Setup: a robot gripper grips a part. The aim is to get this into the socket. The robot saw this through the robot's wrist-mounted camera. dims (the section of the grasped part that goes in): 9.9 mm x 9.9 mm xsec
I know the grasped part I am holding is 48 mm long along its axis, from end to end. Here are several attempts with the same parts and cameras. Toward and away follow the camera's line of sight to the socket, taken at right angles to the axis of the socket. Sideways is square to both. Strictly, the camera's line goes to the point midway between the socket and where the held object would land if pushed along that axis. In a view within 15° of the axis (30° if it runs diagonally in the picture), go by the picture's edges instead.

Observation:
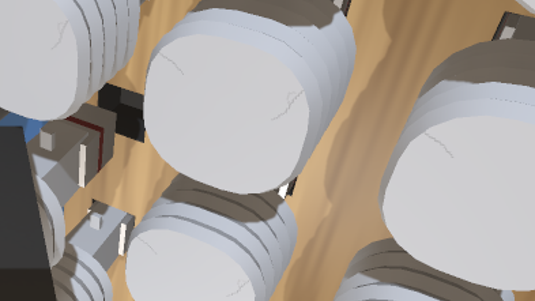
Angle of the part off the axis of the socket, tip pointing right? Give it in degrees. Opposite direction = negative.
0
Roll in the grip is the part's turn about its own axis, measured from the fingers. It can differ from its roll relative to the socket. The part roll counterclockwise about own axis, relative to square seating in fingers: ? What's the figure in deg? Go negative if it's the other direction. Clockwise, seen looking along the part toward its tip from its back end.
0

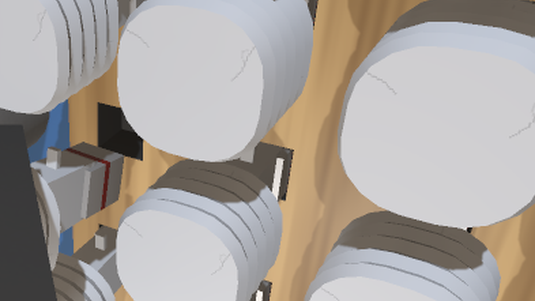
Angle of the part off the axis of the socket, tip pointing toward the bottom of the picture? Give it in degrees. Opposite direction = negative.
9
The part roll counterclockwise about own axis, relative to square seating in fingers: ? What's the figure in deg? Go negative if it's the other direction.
6

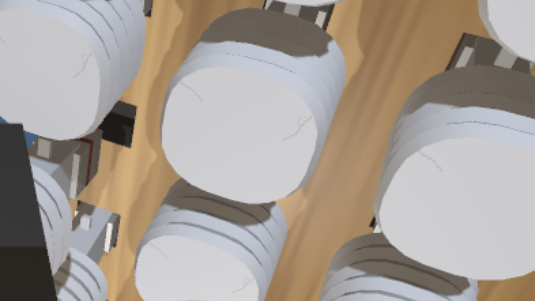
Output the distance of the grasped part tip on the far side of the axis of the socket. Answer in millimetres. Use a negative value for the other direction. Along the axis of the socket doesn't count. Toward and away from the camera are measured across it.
-0.4
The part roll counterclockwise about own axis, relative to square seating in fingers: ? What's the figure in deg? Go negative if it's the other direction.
0

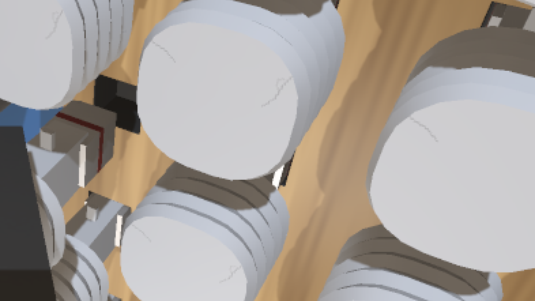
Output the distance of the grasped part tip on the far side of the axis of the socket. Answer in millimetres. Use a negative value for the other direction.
0.0
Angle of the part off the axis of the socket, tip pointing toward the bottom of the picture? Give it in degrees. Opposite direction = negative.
0
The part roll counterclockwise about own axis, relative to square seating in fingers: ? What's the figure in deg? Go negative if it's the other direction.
0

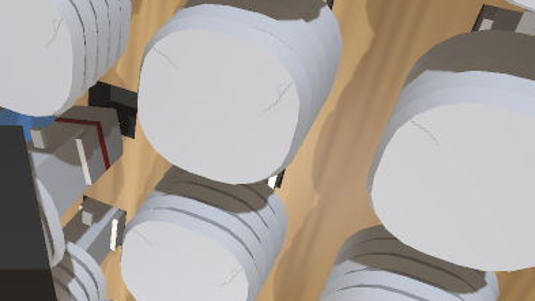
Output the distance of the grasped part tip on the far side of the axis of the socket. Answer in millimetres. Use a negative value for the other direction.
-2.1
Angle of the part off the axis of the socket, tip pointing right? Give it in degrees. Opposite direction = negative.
3
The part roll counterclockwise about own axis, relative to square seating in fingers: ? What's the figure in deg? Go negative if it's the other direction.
16
